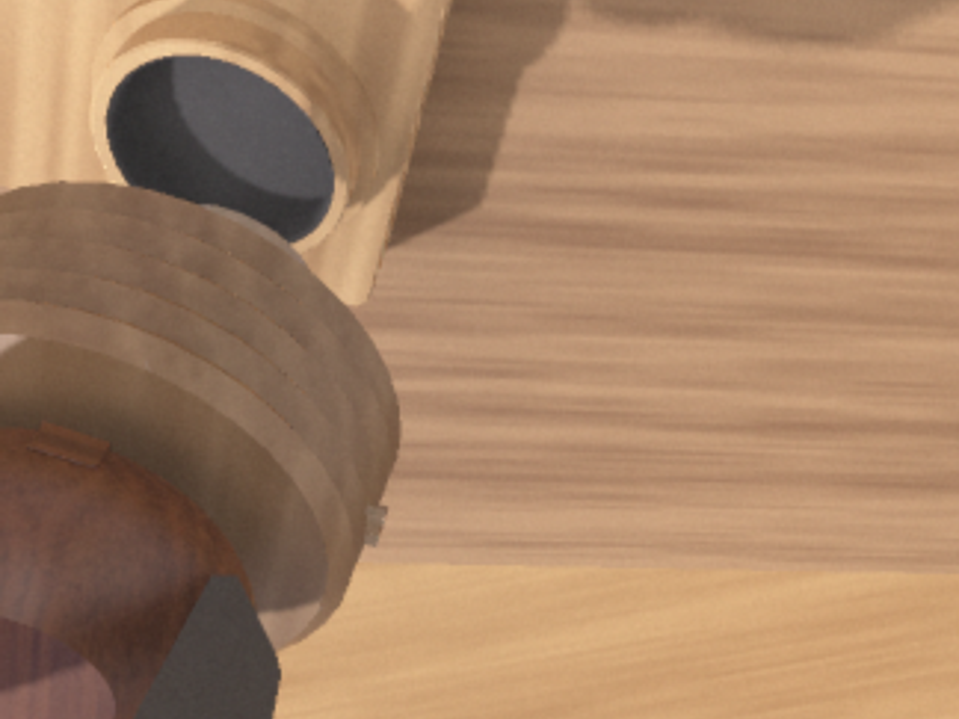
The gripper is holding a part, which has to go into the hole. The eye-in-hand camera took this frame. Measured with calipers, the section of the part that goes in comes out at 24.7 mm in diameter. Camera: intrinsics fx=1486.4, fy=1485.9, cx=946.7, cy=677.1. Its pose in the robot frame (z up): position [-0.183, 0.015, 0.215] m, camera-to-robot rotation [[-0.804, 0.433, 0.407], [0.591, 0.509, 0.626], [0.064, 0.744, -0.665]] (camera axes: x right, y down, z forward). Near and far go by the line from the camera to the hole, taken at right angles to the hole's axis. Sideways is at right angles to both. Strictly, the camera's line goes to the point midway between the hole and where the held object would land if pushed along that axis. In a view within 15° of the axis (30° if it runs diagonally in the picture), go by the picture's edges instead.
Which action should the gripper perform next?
Swing the part's tail end 3° to the right and 2° toward the viewer, pivoting on its tip. Move the part 6.8 mm to the left and 4.2 mm toward the viewer. Then slide it straight in.

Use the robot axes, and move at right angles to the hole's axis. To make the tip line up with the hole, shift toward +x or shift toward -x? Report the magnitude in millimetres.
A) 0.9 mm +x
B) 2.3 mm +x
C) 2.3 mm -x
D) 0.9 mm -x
C

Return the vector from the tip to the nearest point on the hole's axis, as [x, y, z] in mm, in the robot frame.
[-2.3, -7.6, 0.0]

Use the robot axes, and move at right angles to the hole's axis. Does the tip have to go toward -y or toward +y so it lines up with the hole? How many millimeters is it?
-y, 7.6 mm

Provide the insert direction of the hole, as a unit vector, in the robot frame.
[0.00, 0.00, -1.00]

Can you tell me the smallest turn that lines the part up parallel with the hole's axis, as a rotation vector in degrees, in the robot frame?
[-2, -3, 0]

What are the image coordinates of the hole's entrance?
(222, 158)

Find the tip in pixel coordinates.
(227, 285)

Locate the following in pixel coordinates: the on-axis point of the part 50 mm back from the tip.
(75, 554)

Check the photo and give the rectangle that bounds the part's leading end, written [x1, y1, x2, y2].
[129, 203, 322, 360]

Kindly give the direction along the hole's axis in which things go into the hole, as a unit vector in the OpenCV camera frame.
[-0.06, -0.74, 0.66]

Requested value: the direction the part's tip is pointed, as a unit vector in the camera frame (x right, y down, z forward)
[0.00, -0.75, 0.67]

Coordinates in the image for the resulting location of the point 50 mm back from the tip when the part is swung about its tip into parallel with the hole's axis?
(105, 553)

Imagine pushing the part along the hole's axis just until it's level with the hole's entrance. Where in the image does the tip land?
(262, 208)

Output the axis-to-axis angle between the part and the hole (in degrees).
4°
